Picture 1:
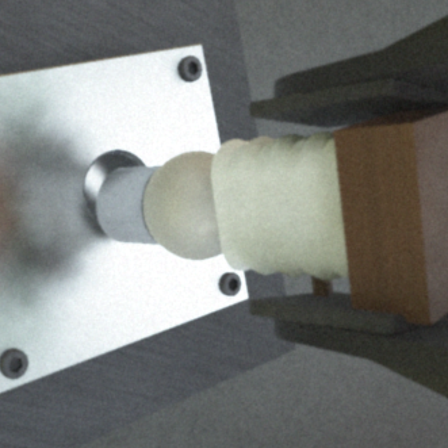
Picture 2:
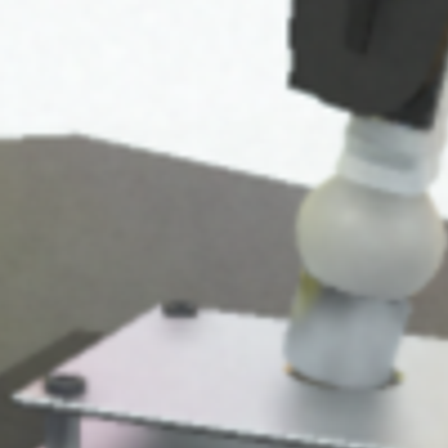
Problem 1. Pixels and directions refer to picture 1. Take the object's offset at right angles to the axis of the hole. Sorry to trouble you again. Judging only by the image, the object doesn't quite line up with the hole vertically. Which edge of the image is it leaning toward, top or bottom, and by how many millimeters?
Bottom, 3 mm
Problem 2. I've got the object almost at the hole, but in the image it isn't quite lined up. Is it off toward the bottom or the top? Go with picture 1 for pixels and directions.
bottom
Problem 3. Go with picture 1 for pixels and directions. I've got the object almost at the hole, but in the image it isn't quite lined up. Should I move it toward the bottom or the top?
top
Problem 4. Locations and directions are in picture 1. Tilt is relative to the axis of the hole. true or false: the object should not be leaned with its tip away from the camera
false
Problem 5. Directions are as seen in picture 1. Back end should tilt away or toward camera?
toward
